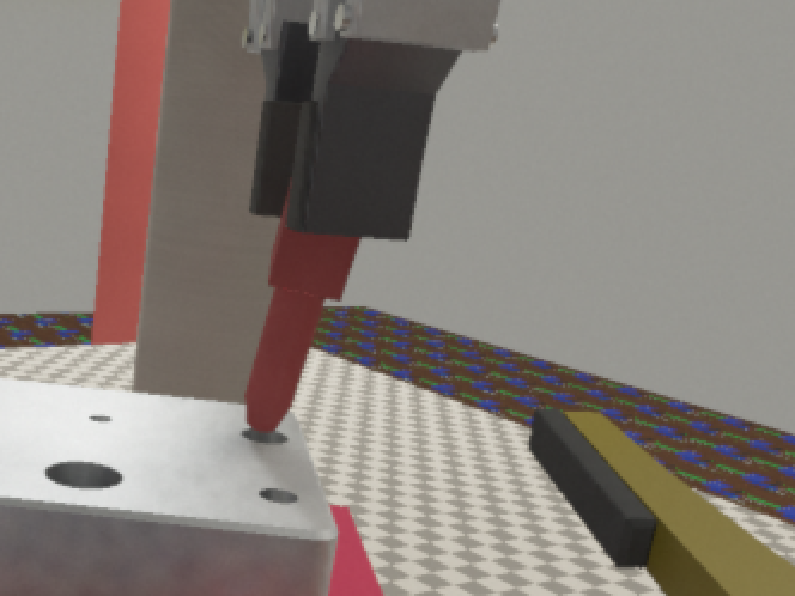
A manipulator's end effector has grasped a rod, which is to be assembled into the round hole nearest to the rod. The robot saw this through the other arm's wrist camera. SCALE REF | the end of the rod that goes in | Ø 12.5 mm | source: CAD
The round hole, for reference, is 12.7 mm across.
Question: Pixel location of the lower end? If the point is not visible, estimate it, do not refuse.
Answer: [261, 422]
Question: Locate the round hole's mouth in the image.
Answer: [264, 436]
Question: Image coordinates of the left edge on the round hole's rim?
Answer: [240, 432]
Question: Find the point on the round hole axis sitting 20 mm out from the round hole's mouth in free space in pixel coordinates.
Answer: [274, 362]
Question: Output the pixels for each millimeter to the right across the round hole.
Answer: 3.8
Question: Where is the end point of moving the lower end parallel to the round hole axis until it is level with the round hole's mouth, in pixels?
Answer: [259, 434]
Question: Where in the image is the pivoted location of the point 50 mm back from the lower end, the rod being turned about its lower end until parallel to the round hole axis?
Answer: [287, 231]
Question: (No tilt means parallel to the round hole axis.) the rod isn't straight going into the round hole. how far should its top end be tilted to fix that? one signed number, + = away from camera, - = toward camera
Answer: +18.6°
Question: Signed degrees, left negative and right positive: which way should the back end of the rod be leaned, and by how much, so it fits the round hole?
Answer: -7.2°
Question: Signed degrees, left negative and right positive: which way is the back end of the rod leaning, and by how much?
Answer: +7.2°
